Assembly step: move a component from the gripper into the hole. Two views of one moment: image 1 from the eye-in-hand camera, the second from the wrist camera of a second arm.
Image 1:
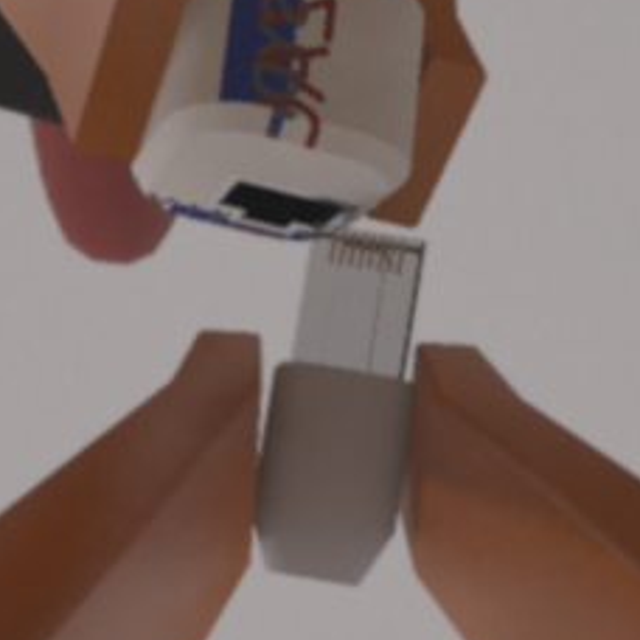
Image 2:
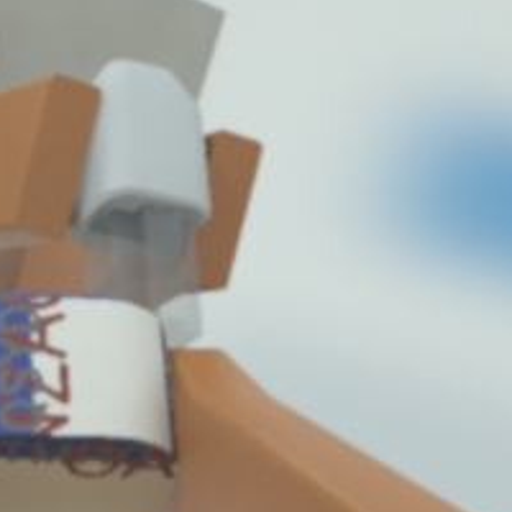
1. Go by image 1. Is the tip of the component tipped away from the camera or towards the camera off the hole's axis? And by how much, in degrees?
Towards, 8 degrees

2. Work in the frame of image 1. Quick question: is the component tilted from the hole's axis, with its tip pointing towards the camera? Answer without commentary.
Yes

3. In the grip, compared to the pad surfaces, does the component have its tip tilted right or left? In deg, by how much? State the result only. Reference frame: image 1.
Right, 7 degrees

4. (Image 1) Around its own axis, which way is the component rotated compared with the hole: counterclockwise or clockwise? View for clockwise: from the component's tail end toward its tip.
Counterclockwise

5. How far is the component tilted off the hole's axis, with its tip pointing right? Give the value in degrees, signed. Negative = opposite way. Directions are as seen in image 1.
+3

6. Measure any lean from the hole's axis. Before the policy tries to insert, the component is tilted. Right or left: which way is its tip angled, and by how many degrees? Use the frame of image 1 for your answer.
Right, 3 degrees

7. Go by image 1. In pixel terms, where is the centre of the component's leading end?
(367,238)

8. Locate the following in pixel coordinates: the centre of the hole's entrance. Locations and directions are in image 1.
(281,205)

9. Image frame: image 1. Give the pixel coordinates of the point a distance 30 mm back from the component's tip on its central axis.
(320,521)

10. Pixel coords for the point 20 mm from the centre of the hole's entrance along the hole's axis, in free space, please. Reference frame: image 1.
(260,388)

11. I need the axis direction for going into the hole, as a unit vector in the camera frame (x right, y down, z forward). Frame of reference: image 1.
[0.11, -0.97, 0.23]

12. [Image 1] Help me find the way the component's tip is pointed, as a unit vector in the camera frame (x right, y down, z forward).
[0.17, -0.98, 0.10]

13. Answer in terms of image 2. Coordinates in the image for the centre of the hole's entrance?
(72,342)

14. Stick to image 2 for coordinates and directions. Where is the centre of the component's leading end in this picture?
(145,339)

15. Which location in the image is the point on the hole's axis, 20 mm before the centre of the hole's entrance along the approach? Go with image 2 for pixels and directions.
(64,206)

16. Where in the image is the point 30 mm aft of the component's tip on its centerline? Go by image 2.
(132,124)

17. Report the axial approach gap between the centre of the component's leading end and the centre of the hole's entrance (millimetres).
2.3 mm

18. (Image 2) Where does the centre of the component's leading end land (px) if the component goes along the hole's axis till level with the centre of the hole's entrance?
(147,355)

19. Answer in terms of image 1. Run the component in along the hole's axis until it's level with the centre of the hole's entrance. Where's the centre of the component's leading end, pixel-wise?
(370,217)

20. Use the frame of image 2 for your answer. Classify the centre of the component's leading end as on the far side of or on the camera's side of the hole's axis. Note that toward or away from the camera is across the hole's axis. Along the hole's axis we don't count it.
Far side

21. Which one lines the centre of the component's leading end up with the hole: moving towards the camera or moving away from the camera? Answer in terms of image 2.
Towards
